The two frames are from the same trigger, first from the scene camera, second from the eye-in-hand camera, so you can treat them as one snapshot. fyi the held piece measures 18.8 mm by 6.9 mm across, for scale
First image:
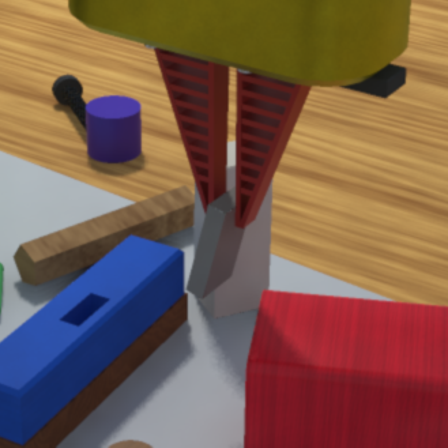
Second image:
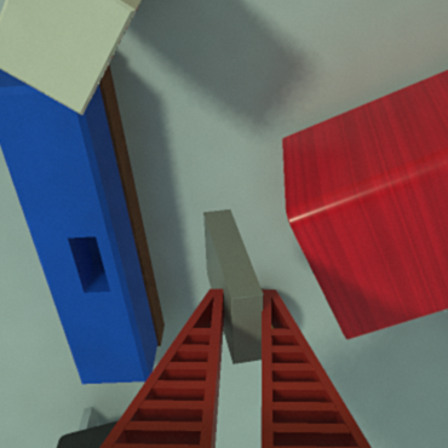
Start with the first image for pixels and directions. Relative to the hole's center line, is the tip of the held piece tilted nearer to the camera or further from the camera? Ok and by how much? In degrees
further, 6.8°
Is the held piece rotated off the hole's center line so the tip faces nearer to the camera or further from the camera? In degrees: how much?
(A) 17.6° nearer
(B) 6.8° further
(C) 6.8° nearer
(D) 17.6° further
B
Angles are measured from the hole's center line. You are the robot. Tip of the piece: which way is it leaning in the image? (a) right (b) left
b
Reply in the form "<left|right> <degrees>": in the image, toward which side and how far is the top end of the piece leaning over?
right 11.5
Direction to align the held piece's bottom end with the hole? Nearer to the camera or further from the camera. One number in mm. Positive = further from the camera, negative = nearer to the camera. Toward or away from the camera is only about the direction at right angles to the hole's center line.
8.0
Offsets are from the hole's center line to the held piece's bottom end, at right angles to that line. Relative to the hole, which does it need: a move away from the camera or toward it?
away
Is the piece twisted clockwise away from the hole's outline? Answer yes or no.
Yes
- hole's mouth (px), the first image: (85, 309)
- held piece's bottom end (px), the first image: (208, 283)
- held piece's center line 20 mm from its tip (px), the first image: (221, 237)
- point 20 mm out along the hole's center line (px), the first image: (83, 260)
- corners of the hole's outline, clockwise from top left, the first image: (58, 320), (90, 292), (110, 299), (78, 326)
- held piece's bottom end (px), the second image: (218, 241)
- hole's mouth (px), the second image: (89, 265)
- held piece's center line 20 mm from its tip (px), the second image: (233, 286)
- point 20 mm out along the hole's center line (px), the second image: (74, 308)
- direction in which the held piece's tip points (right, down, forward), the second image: [-0.20, -0.60, 0.77]
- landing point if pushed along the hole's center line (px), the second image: (221, 211)
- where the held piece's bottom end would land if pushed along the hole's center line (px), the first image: (208, 319)
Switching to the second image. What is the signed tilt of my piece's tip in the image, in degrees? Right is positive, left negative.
-12.3°
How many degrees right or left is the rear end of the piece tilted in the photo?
12.3° right.
